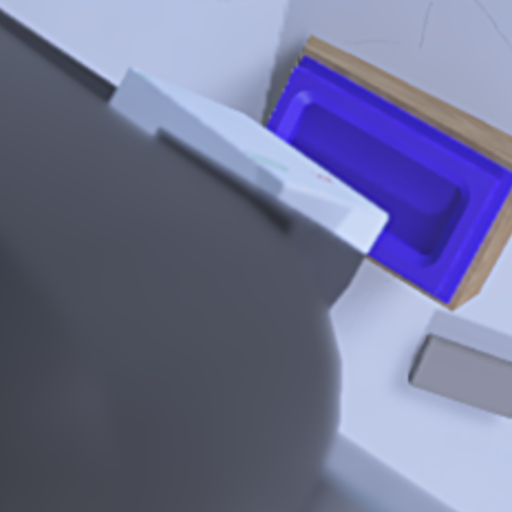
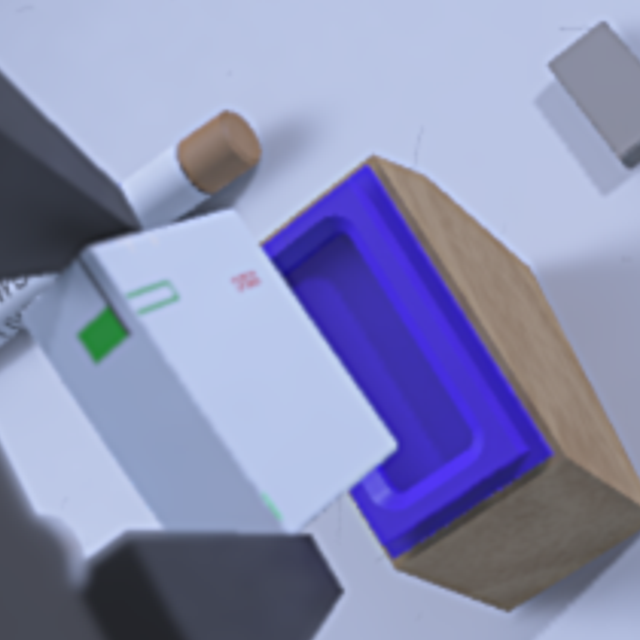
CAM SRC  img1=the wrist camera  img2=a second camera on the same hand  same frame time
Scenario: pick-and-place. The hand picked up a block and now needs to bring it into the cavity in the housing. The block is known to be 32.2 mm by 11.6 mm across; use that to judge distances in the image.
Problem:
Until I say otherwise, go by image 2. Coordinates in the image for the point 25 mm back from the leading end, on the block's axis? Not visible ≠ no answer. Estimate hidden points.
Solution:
(162, 416)
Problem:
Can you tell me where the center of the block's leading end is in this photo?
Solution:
(278, 353)
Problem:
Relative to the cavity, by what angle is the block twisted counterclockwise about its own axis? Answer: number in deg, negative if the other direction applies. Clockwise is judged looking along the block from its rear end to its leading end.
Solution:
-1
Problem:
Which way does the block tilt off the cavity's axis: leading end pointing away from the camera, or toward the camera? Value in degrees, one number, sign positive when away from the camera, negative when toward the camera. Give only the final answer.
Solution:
0
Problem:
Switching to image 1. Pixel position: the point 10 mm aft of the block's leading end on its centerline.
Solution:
(255, 182)
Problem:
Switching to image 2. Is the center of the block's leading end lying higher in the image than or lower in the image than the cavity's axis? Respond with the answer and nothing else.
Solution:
higher
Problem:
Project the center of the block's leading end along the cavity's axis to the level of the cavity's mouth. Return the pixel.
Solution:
(373, 354)
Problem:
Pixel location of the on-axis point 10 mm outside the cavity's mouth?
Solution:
(331, 361)
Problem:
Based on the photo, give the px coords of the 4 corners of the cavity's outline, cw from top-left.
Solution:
(258, 285), (337, 224), (474, 443), (389, 501)
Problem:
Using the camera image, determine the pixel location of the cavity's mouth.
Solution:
(362, 361)
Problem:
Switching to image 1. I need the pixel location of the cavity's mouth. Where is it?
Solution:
(362, 177)
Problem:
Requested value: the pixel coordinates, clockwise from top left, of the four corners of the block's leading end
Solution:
(242, 112), (390, 216), (348, 284), (207, 174)
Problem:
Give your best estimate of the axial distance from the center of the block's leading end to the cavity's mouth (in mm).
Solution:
27.5 mm
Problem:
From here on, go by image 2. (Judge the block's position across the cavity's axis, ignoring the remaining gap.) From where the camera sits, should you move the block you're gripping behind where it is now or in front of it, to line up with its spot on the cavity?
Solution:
Behind
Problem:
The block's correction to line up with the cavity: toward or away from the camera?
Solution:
Away
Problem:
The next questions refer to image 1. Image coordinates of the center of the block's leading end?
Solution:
(292, 193)
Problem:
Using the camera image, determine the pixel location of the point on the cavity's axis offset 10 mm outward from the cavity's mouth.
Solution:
(341, 179)
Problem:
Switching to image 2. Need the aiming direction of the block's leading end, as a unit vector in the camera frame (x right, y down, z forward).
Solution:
[0.25, -0.29, 0.92]
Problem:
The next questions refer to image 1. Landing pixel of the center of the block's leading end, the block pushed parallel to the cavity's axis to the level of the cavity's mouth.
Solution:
(357, 186)
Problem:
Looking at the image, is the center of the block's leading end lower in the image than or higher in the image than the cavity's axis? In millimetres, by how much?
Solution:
lower, 1.5 mm
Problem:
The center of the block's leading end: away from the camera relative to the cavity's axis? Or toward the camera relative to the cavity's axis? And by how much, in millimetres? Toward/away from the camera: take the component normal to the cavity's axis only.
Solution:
away, 1.1 mm
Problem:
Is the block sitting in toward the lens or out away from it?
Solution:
out
